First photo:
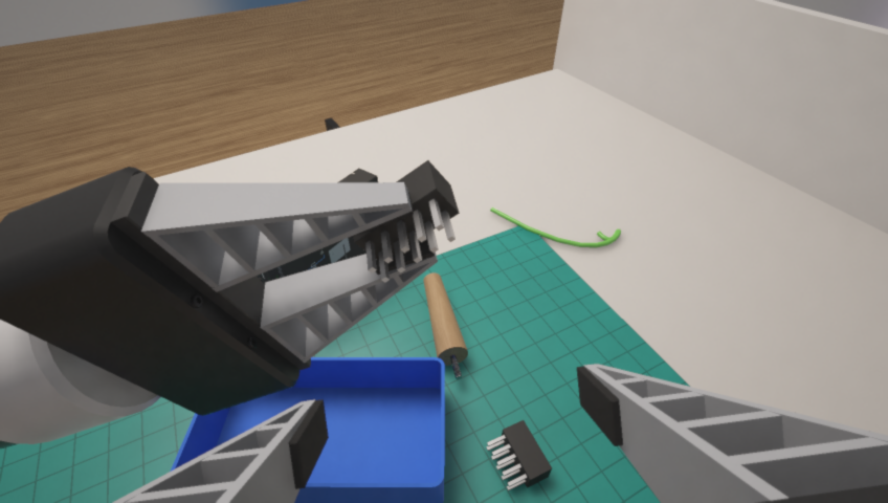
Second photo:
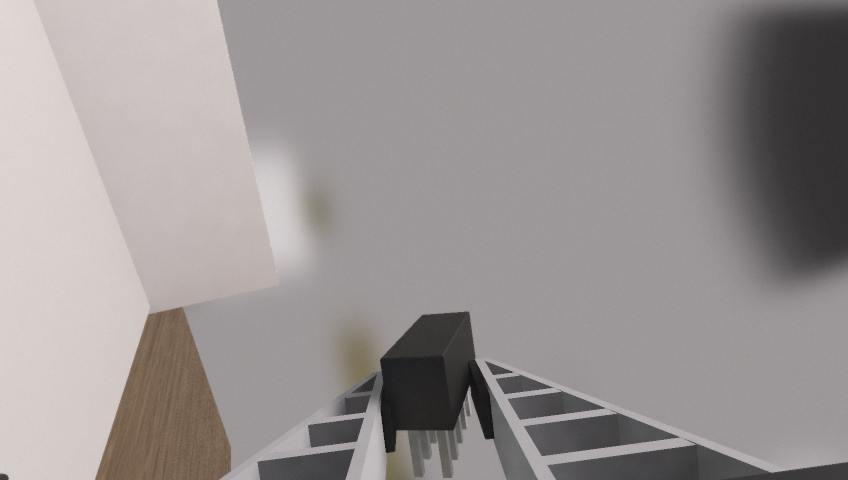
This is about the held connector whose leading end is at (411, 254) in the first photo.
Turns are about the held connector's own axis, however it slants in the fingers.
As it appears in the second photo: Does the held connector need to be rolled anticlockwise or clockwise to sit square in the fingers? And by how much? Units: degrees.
17 degrees anticlockwise

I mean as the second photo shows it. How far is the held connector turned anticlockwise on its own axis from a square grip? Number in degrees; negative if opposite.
-17
